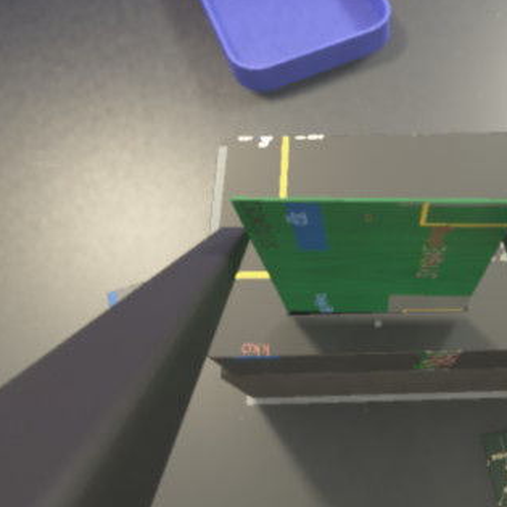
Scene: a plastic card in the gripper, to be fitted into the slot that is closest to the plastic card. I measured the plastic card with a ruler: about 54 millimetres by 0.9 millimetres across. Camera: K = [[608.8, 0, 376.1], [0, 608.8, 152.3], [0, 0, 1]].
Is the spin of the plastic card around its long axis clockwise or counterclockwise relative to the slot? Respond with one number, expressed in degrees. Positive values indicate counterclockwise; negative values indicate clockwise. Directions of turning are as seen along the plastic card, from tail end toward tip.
-2
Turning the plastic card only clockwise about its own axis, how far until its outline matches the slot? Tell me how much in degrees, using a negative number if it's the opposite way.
-2
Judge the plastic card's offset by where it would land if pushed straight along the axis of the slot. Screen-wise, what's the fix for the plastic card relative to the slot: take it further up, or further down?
Take it further up on the screen.
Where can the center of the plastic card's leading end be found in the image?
(374, 311)
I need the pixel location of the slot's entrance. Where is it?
(377, 308)
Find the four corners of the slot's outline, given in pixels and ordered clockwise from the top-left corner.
(288, 307), (465, 302), (466, 310), (288, 315)
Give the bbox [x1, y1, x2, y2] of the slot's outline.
[288, 302, 466, 315]
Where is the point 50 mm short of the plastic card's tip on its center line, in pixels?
(375, 260)
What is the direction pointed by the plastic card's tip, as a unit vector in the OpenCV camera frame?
[-0.01, 0.47, 0.88]
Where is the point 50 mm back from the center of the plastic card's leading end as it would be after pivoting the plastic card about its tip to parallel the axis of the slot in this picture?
(375, 260)
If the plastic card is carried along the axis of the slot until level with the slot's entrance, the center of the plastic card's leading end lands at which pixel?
(374, 312)
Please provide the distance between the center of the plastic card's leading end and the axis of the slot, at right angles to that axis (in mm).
2 mm
